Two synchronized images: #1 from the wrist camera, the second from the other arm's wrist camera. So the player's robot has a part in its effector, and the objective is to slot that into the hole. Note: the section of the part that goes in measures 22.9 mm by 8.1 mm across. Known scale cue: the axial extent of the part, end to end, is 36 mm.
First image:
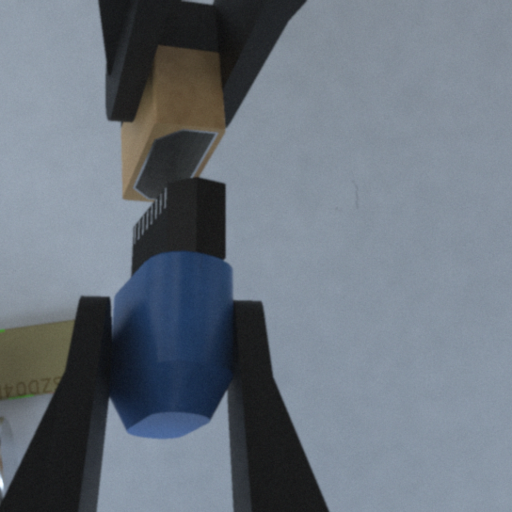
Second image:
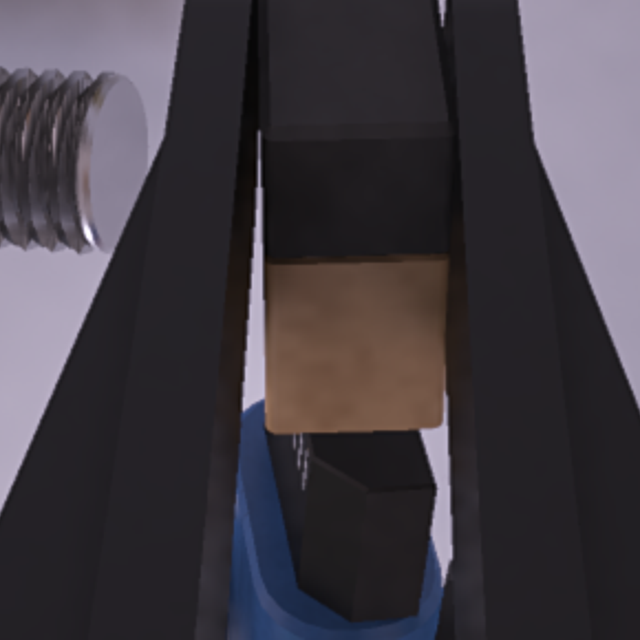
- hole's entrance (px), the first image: [170, 167]
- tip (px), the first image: [173, 209]
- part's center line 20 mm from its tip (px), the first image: [170, 324]
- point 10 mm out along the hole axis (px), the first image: [172, 221]
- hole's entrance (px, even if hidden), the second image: [345, 290]
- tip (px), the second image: [347, 371]
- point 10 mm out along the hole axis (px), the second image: [344, 395]
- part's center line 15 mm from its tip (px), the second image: [330, 520]
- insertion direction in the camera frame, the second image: [0.02, -0.84, -0.55]
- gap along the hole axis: 7.8 mm
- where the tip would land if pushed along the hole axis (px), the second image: [348, 289]
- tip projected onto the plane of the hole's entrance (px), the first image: [171, 167]
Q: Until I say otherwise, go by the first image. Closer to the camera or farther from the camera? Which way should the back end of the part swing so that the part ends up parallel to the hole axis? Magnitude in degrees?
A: 3 degrees farther
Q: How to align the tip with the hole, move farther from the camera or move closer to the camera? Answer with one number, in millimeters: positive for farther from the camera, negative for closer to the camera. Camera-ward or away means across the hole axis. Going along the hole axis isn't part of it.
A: -0.2
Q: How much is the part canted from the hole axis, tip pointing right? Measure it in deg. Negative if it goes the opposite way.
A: 4
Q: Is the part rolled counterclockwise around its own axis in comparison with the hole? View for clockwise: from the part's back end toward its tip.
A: no
